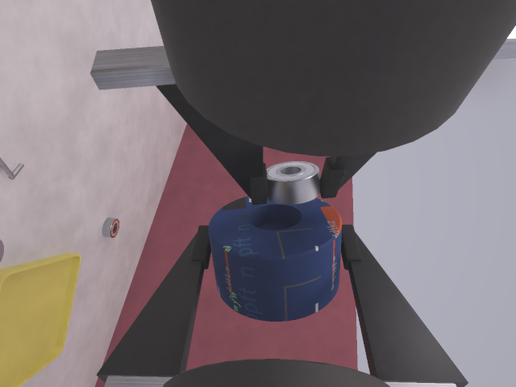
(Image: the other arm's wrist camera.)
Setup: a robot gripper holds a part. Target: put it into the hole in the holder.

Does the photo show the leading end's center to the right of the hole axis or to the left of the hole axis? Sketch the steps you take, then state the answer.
Leading end at [292, 192], hole at [275, 216]
Gap along the axis ≈ 11.5 mm
Pushed straight in, it lands at [293, 214]
Its miss has a component of 18.2 px to the right
Scale that way ≈ 2.13 px/mm
Offset = 18.2 / 2.13 = 8.5 mm
Answer: Right
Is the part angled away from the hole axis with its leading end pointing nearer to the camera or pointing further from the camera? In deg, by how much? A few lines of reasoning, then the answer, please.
Leading end at [292, 192]
10 mm back along its center line: [290, 171]
If it were straight, that would be at [292, 171]
The difference has a component of 0.1 px nearer to the camera
At about 0.79 px/mm, that's 0.1 / 0.79 = 0.1 mm
Its rear end leans asin(0.1 / 10) = 1° that way, so its leading end points further from the camera
Answer: Further, 1°
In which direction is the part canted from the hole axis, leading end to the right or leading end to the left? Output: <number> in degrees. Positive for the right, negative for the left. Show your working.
Leading end at [292, 192]
10 mm back along its center line: [290, 171]
If it were straight, that would be at [292, 171]
The difference has a component of 1.3 px to the left
At about 2.27 px/mm, that's 1.3 / 2.27 = 0.6 mm
Its rear end leans asin(0.6 / 10) = 3° that way, so its leading end points to the right
Answer: 3
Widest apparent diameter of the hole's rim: 54 px
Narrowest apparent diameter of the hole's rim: 26 px
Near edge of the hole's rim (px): [274, 230]
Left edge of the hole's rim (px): [248, 217]
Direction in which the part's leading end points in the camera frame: [0.13, 0.91, 0.41]
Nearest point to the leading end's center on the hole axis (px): [273, 194]
